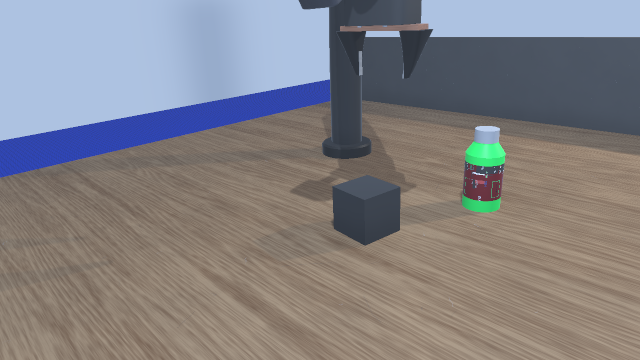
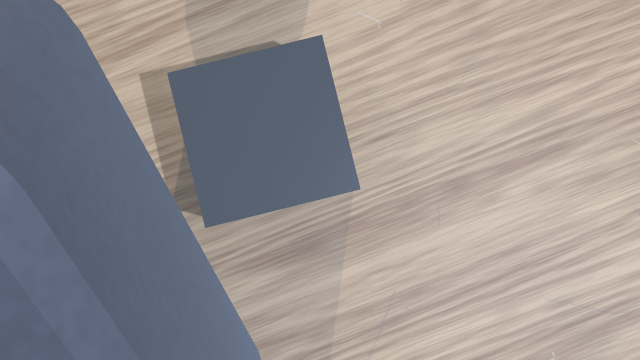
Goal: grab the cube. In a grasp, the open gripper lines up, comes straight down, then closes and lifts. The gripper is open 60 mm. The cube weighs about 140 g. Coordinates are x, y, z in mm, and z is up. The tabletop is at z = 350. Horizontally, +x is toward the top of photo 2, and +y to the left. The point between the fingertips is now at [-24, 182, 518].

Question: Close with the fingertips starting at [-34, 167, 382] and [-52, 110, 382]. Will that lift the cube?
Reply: No
